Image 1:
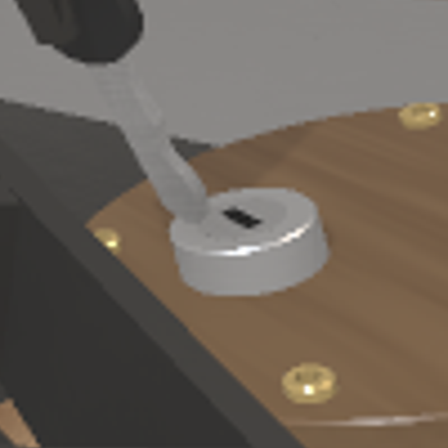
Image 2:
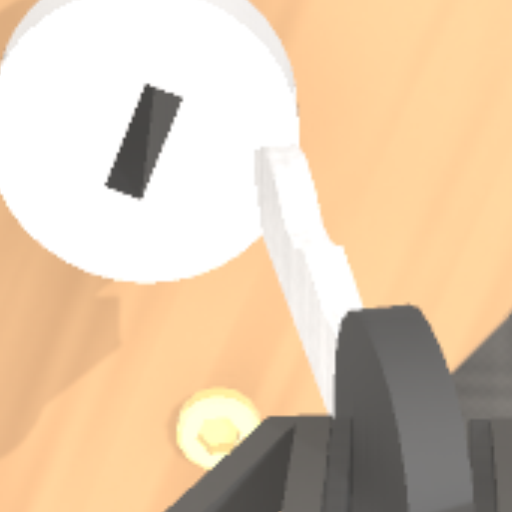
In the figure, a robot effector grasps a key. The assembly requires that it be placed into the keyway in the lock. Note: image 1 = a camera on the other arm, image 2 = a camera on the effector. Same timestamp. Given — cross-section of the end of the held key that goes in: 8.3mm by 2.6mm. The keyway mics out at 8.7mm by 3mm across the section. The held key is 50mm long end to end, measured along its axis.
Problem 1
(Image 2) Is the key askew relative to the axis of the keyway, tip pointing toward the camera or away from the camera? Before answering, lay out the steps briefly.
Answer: Tip at (271, 162)
30 mm back along its center line: (362, 389)
If it were straight, that would be at (277, 341)
The difference has a component of 49.8 px away from the camera
At about 14.86 px/mm, that's 49.8 / 14.86 = 3.4 mm
Its back end leans asin(3.4 / 30) = 7° that way, so its tip points toward the camera
Answer: toward
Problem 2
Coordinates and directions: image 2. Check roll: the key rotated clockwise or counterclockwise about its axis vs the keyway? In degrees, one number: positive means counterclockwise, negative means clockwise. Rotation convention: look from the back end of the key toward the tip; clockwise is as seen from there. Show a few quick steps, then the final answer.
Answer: Across its tip, its midline runs from (254, 164) to (288, 161)
Matched to the keyway, that would run from (255, 158) to (287, 167)
So it's rolled about 23° counterclockwise
Answer: 23
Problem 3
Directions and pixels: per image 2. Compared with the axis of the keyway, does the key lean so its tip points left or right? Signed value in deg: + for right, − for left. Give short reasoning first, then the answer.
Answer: Tip at (271, 162)
30 mm back along its center line: (362, 389)
If it were straight, that would be at (277, 341)
The difference has a component of 88.6 px right
At about 16.51 px/mm, that's 88.6 / 16.51 = 5.4 mm
Its back end leans asin(5.4 / 30) = 10° that way, so its tip points left
Answer: -10
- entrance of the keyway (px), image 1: (241, 218)
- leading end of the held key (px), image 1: (198, 218)
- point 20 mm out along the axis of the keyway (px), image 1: (208, 104)
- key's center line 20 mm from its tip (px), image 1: (139, 112)
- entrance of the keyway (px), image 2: (143, 142)
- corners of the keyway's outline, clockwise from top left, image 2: (145, 82), (183, 97), (141, 200), (103, 186)
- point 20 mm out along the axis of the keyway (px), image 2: (130, 248)
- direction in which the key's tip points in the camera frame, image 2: [-0.22, -0.55, 0.80]
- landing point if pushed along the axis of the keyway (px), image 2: (270, 141)
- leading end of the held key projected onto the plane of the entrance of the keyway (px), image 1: (205, 244)
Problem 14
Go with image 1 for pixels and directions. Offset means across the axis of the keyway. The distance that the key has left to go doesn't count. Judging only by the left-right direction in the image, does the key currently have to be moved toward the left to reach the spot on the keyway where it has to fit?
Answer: No
